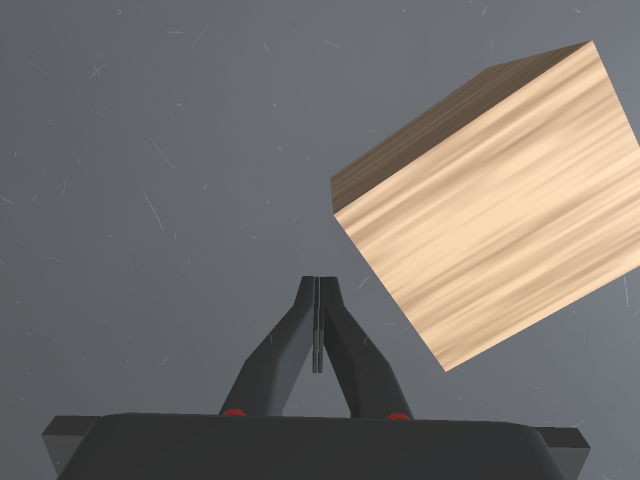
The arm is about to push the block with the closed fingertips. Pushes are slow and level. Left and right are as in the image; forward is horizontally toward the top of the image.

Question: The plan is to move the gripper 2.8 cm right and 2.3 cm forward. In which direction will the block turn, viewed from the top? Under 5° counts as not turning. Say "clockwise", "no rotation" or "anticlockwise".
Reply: no rotation
